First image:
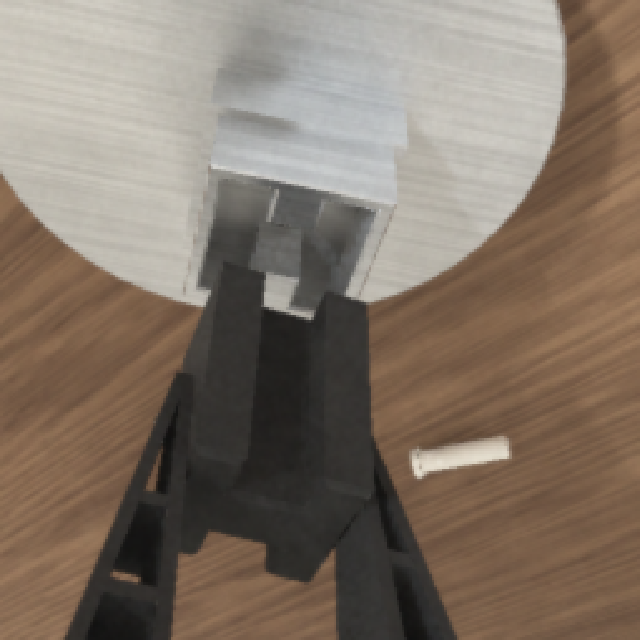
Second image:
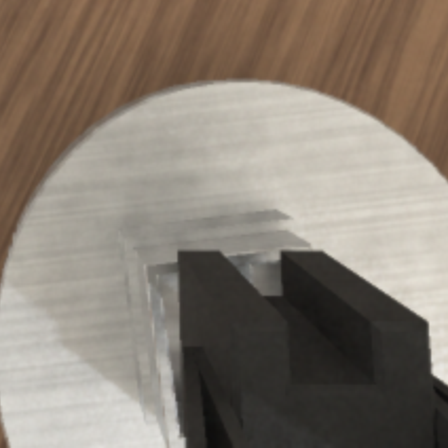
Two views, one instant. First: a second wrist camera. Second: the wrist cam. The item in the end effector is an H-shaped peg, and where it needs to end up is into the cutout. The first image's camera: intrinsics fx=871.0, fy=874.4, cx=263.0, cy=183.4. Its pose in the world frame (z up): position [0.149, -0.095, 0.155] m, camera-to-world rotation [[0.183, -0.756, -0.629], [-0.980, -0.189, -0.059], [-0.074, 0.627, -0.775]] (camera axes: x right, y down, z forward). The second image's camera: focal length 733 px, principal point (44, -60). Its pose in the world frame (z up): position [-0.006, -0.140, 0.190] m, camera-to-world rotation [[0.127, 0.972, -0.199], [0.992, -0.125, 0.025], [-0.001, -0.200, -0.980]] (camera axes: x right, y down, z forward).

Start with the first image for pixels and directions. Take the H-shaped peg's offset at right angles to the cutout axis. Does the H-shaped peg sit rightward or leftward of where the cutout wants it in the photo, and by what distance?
Leftward, 0.8 mm
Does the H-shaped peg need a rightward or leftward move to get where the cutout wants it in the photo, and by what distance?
Rightward, 0.8 mm
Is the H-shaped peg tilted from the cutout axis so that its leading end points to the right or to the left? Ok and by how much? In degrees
Left, 0.2°
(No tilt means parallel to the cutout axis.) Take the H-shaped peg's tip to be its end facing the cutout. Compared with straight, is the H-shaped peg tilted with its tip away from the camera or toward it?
It's tilted with its tip away from the camera.
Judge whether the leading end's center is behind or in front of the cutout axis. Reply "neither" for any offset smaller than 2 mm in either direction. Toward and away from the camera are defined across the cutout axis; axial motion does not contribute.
Behind
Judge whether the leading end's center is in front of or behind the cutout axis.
Behind
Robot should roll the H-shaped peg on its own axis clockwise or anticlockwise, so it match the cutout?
anticlockwise
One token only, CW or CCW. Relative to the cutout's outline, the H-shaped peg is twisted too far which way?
CW
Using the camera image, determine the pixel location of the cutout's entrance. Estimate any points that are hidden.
(283, 253)
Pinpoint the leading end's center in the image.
(272, 328)
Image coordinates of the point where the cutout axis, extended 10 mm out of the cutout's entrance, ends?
(280, 294)
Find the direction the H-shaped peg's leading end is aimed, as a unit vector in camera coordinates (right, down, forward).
[0.07, -0.60, 0.80]
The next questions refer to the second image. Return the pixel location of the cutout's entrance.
(241, 345)
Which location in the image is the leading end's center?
(251, 326)
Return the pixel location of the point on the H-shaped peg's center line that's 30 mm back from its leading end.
(317, 408)
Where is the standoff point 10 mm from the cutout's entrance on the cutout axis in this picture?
(257, 365)
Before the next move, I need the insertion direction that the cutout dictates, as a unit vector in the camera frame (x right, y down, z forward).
[0.00, 0.20, 0.98]
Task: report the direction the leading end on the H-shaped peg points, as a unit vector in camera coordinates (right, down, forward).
[-0.01, 0.16, 0.99]
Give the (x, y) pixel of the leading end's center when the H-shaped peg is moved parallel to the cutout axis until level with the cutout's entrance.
(234, 306)
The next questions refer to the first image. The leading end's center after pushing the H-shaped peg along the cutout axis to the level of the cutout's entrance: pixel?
(276, 279)
